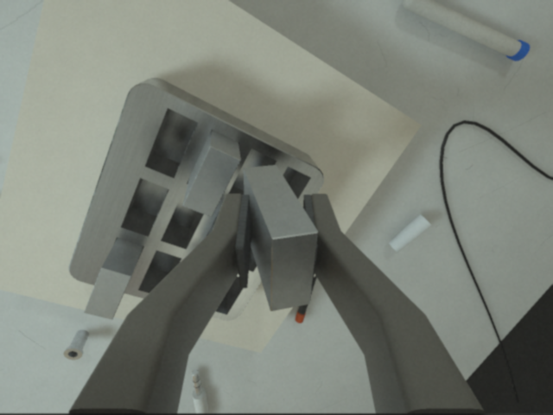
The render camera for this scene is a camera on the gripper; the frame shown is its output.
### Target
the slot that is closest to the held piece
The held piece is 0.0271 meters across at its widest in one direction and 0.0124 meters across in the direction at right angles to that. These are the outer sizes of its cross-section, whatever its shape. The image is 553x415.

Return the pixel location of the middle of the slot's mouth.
x=250, y=180

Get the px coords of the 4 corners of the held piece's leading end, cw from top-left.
x=243, y=167, x=276, y=164, x=274, y=224, x=245, y=228

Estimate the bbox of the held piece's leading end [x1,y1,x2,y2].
[243, 164, 276, 228]

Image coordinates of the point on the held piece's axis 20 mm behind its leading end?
x=272, y=226

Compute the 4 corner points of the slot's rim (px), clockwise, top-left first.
x=251, y=148, x=277, y=160, x=249, y=209, x=225, y=199

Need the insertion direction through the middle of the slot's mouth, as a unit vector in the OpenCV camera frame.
[-0.15, -0.46, 0.88]

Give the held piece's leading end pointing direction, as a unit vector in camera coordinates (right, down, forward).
[-0.25, -0.51, 0.82]

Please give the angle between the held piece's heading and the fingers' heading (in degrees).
16.9

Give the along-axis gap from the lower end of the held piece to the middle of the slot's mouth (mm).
26.9

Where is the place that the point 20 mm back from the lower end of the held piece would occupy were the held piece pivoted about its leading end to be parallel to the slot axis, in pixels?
x=266, y=223

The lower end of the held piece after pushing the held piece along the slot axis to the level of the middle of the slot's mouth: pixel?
x=254, y=173

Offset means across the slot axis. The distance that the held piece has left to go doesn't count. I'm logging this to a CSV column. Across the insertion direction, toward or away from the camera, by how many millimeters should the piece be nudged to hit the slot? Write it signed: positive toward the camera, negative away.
-3.3

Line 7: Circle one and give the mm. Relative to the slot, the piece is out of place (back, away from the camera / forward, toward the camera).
Forward, toward the camera, 3.3 mm

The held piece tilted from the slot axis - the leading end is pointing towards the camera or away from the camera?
Towards

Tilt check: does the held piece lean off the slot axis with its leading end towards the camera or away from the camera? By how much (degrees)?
5.1° towards

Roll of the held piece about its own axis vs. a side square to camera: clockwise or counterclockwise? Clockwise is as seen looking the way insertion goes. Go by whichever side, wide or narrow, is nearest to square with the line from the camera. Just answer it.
Clockwise

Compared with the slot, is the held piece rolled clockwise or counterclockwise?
Counterclockwise

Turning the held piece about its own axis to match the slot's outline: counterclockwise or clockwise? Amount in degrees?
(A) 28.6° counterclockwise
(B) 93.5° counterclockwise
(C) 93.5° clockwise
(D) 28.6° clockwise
D

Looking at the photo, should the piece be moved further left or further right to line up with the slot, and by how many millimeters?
Further left, 2.3 mm

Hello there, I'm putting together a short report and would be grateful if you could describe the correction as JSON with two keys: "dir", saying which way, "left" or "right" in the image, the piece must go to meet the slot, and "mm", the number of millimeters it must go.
{"dir": "left", "mm": 2.3}
